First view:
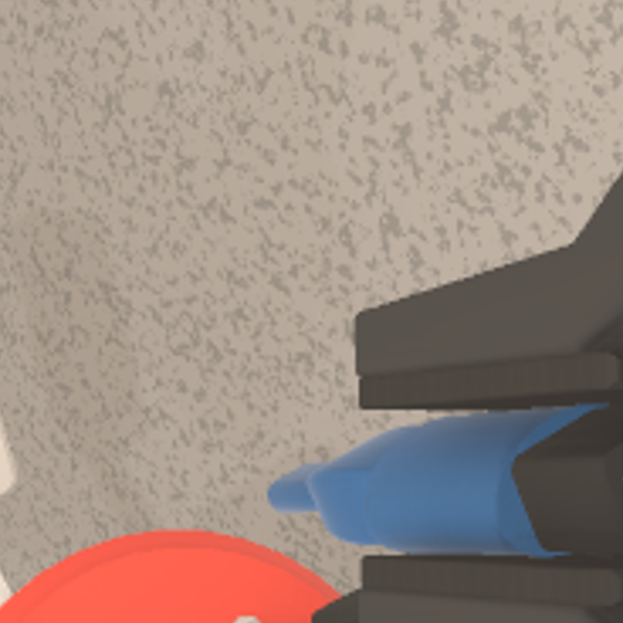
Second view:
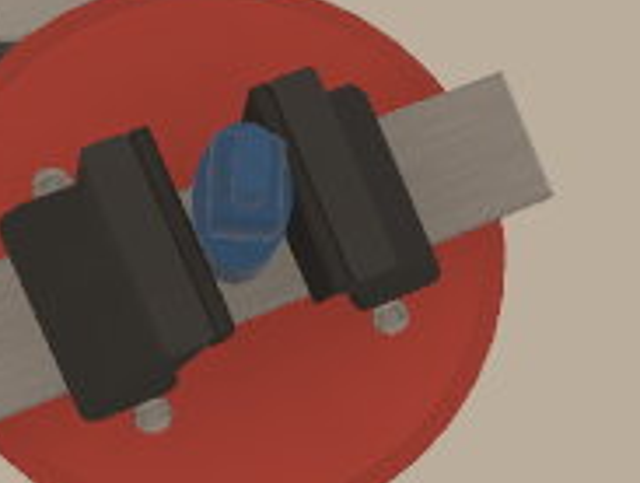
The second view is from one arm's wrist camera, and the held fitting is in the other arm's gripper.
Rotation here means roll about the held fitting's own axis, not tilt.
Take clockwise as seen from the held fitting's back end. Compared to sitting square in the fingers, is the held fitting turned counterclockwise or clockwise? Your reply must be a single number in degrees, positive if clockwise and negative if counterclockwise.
-25
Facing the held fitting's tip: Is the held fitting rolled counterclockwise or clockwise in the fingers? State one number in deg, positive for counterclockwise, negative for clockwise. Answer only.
-25
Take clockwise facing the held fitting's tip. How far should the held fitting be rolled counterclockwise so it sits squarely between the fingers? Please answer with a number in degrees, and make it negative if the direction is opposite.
25
